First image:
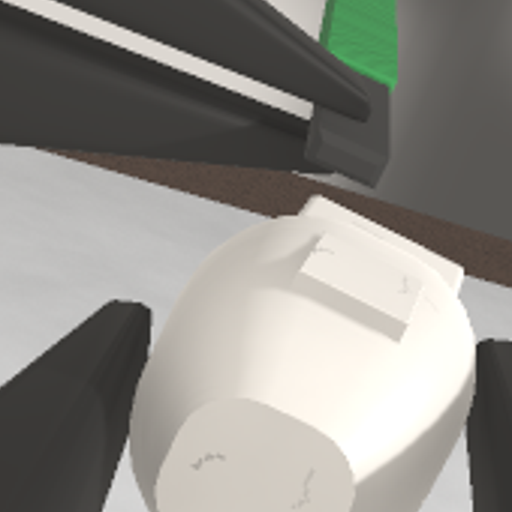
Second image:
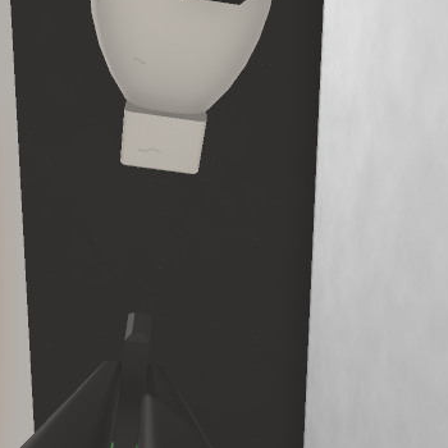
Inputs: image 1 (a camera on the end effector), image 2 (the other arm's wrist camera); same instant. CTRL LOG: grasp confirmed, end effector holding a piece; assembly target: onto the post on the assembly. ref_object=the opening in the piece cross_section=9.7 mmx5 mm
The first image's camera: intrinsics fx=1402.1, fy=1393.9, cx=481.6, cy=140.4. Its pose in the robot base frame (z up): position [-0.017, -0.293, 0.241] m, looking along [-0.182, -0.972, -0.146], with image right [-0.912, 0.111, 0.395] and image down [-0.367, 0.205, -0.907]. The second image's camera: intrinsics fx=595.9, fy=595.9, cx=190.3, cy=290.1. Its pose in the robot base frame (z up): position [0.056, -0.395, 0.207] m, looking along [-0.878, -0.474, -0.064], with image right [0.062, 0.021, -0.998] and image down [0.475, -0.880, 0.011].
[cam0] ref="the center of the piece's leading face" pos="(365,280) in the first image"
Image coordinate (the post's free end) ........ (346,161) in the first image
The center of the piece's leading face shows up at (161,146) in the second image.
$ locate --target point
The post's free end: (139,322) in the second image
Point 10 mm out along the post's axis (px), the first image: (343,191)
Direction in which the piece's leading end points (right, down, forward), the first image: [0.09, -0.24, 0.97]
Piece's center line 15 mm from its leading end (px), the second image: (173,47)
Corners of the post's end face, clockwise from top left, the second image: (134,312), (146,313), (144,334), (131,332)
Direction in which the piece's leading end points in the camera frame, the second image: [-0.14, 0.78, 0.61]
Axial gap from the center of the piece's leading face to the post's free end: 3.04 cm
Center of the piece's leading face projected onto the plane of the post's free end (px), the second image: (141,314)
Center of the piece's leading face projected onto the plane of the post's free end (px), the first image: (369,172)

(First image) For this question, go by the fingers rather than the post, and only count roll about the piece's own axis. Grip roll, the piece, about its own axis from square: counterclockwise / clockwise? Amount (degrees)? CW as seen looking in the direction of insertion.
18° clockwise

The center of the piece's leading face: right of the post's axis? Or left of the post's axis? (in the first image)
Right

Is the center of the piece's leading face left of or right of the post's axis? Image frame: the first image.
Right

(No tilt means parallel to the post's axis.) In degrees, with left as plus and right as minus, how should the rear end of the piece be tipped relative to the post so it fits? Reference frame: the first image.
-9°

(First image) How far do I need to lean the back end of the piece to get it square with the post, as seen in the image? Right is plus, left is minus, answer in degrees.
9°

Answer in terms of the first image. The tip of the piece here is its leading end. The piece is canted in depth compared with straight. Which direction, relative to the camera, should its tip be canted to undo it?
Toward the camera

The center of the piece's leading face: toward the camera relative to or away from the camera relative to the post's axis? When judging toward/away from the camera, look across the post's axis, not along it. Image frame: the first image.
Away

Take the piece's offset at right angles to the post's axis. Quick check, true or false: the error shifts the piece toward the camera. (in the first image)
False

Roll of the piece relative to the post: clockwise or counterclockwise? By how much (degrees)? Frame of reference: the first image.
0°

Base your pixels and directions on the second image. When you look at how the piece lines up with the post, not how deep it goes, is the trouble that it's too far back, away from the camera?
Yes

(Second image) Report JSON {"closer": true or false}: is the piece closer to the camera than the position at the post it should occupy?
{"closer": false}
